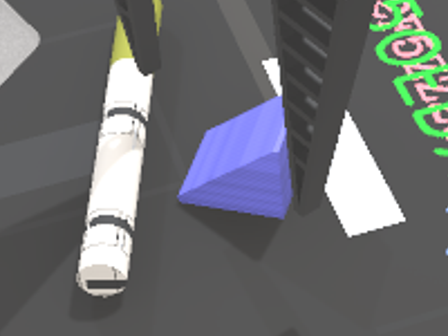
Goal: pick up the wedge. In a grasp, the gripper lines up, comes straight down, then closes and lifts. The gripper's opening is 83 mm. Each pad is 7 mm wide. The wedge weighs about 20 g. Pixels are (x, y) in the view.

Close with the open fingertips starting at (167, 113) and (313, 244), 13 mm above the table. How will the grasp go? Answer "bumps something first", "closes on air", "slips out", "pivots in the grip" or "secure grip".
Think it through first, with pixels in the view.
Way in: clear.
The fingers overlap it by 16 mm from their tips.
They meet a corner or a slope.
That's too steep for friction to hold.
Answer: slips out
